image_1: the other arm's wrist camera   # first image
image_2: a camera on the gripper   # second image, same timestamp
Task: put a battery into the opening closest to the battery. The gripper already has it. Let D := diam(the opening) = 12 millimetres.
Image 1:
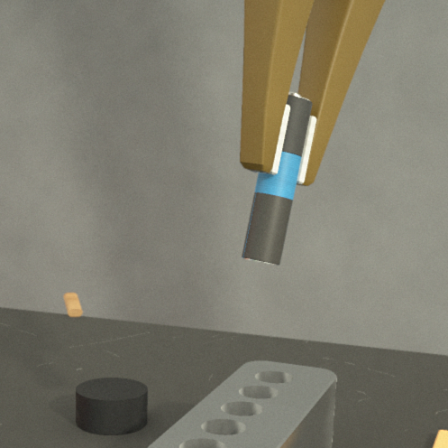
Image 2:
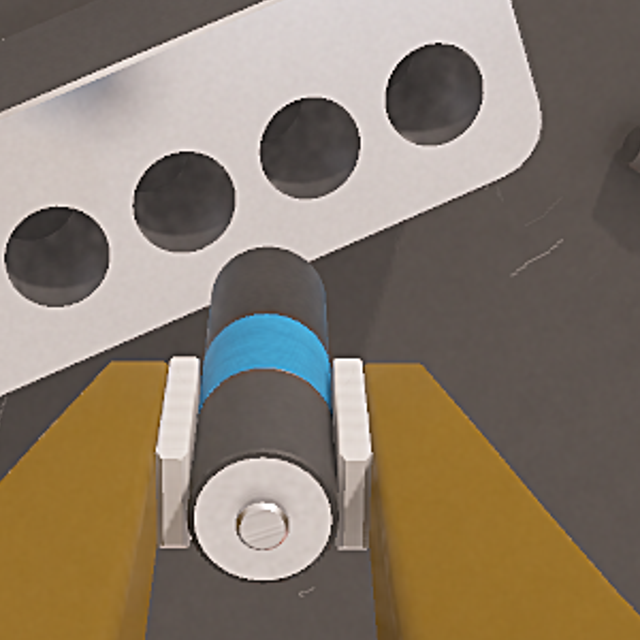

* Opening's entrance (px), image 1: (242, 408)
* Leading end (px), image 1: (260, 262)
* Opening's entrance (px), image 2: (184, 202)
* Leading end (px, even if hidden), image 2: (268, 299)
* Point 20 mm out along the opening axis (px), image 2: (224, 258)
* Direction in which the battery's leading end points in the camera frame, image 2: [0.01, -0.41, 0.91]
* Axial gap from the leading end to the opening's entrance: 42.2 mm
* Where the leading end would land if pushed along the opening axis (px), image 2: (175, 174)
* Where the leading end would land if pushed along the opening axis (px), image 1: (253, 410)
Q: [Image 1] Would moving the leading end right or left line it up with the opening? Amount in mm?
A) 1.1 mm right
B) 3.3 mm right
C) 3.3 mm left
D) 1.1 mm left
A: C
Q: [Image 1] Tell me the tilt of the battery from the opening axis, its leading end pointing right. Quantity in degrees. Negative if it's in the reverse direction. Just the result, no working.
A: -9
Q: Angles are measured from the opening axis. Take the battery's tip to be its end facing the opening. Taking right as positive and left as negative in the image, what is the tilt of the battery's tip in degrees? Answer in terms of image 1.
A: -9°
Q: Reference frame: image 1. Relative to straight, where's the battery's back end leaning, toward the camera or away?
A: It's leaning away from the camera.
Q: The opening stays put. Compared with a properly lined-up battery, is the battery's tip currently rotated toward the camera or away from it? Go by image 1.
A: The tip is rotated 12° toward the camera.
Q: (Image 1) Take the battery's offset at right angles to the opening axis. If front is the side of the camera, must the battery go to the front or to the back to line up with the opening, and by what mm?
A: To the back, 1.3 mm.
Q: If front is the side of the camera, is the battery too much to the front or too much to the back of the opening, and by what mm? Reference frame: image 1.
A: Too much to the front, 1.3 mm.
